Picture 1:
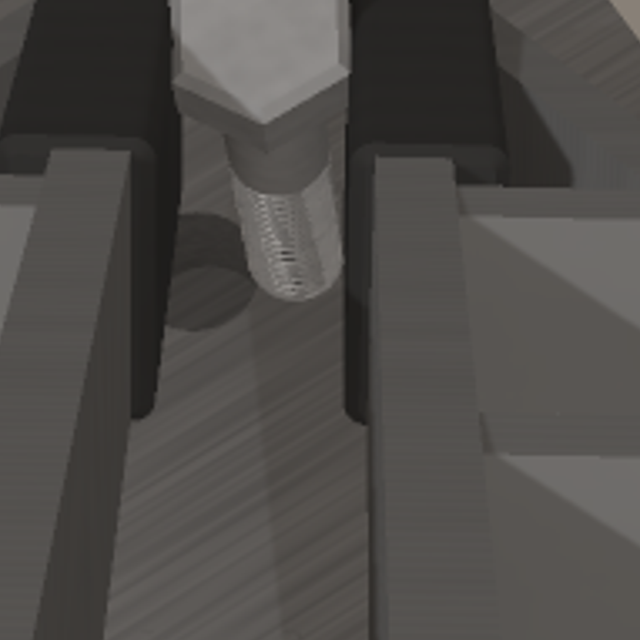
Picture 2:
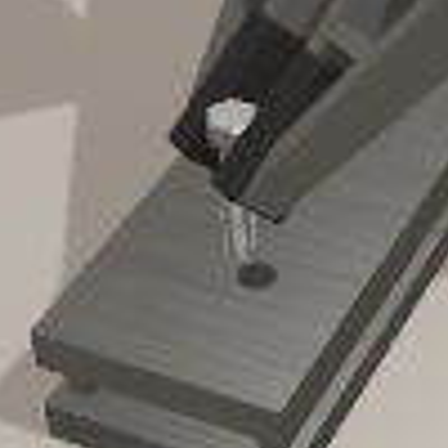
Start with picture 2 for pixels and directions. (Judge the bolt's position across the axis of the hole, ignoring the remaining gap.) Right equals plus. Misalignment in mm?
-2 mm
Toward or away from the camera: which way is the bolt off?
Away from the camera
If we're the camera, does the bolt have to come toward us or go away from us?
toward us
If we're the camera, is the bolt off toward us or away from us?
away from us
